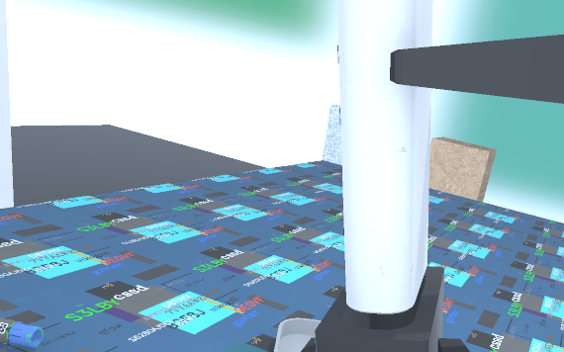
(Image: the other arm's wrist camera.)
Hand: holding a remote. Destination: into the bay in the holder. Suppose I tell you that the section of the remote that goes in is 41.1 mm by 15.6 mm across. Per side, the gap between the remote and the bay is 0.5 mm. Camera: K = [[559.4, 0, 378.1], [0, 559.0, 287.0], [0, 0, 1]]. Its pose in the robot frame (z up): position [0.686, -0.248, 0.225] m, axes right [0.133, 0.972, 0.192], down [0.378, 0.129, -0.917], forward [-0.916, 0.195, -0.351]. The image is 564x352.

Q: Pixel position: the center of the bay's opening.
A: x=388, y=295

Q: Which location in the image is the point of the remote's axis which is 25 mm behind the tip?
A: x=390, y=183

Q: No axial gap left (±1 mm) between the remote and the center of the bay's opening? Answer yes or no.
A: no

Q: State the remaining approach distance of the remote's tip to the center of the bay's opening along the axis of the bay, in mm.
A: 3.6 mm

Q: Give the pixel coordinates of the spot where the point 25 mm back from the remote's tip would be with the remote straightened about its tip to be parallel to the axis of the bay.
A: x=390, y=183

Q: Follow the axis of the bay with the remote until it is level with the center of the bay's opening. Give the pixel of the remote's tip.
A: x=390, y=296

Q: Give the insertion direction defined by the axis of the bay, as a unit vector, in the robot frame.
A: [0.04, 0.20, -0.98]

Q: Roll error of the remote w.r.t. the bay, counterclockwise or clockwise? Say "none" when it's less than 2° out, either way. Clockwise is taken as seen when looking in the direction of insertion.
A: none

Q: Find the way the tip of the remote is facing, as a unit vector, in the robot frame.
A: [0.04, 0.20, -0.98]

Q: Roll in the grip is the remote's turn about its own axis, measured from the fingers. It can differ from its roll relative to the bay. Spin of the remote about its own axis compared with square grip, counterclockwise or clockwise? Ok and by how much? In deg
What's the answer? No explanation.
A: 20.0° clockwise

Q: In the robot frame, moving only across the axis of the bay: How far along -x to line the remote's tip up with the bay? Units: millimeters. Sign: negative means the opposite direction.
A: 0.7

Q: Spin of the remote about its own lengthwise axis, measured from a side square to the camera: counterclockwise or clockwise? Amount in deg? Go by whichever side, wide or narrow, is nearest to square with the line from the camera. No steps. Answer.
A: 9.4° clockwise

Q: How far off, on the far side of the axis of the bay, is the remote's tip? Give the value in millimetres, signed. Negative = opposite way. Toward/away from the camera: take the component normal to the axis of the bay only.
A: -0.7

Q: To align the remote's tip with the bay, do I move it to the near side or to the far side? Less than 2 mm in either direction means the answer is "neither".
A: neither
